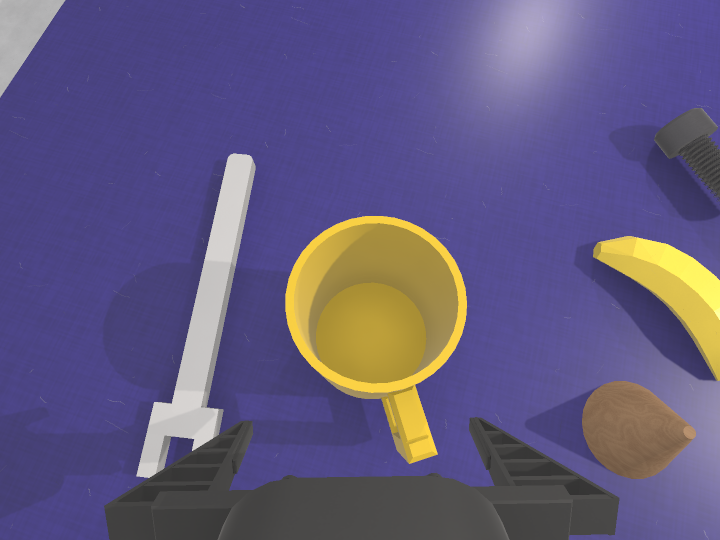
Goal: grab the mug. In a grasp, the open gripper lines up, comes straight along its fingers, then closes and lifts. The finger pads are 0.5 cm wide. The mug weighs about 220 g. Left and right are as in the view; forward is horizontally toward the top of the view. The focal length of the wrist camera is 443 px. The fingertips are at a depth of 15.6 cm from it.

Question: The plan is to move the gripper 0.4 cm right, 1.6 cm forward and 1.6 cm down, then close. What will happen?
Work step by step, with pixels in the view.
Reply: Open fingertips: [274, 382] and [466, 379]
Their height above the table: 9.2 cm
Way in: clear.
The fingers overlap it by 0.7 cm from their tips.
They only catch its edge, so the first finger pushes it aside.
Answer: A finger catches its edge, and pushes it aside.

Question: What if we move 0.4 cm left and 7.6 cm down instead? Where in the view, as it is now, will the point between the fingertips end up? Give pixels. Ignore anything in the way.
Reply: [353, 420]

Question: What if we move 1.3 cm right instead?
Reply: [398, 425]

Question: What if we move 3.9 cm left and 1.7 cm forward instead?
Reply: [254, 375]

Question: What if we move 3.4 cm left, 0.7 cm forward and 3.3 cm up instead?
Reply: [240, 404]
